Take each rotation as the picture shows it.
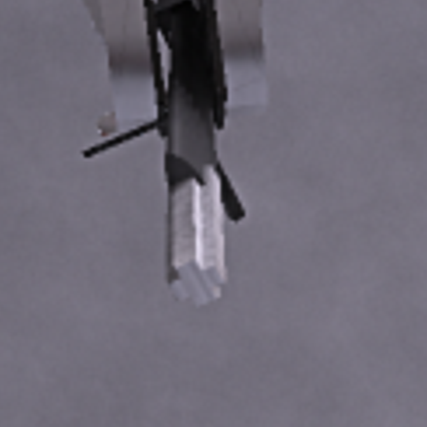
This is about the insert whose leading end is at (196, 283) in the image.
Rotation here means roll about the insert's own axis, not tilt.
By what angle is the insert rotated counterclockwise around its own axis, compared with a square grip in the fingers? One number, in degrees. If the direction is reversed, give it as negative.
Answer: 19
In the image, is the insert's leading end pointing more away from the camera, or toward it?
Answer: Toward
